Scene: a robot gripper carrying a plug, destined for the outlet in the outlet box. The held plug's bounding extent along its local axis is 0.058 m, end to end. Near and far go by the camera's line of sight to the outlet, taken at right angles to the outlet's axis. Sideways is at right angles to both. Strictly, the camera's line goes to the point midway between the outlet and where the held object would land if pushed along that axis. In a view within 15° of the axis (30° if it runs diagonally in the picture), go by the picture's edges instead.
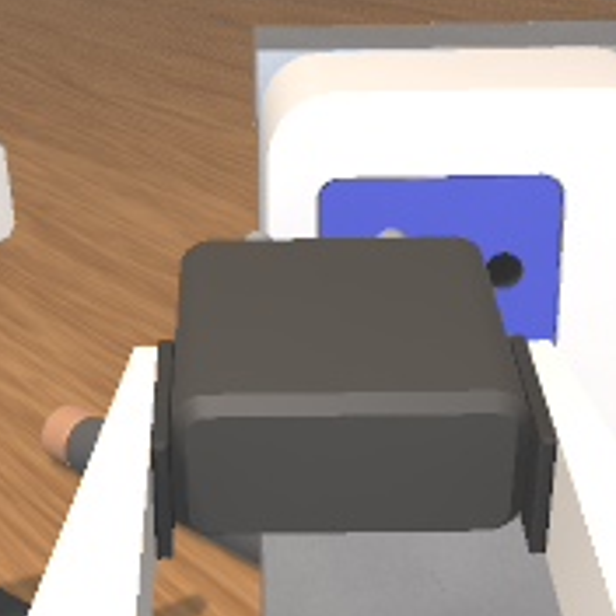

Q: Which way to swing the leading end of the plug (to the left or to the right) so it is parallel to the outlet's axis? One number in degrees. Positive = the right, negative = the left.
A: -4
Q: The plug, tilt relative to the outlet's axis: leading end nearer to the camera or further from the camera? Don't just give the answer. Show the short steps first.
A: Leading end at [324, 241]
50 mm back along its center line: [346, 435]
If it were straight, that would be at [353, 363]
The difference has a component of 68.0 px further from the camera
At about 8.03 px/mm, that's 68.0 / 8.03 = 8.5 mm
Its back end leans asin(8.5 / 50) = 10° that way, so its leading end points nearer to the camera
=> Nearer
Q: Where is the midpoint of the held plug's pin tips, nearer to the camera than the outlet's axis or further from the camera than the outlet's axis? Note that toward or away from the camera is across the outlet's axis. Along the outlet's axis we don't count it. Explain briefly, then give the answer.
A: Leading end at [324, 241], outlet at [439, 272]
Gap along the axis ≈ 1.9 mm
Pushed straight in, it lands at [323, 238]
Its miss has a component of 70.8 px nearer to the camera
Scale that way ≈ 6.54 px/mm
Offset = 70.8 / 6.54 = 10.8 mm
=> Nearer
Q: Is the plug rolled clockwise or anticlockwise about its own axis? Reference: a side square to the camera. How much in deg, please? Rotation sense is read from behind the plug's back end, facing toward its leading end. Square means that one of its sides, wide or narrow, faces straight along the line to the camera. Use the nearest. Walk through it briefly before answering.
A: Across its leading end, its midline runs from [244, 243] to [404, 240]
Square to the camera, that would run from [244, 251] to [404, 232]
So it's rolled about 6° clockwise
=> 6° clockwise
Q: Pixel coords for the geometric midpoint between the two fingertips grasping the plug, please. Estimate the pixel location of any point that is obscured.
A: [340, 391]
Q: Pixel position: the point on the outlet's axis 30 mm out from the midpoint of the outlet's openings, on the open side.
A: [470, 341]
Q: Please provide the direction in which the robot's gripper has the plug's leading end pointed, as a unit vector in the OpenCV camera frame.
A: [-0.01, -0.51, 0.86]
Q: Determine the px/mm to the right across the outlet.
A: 6.9
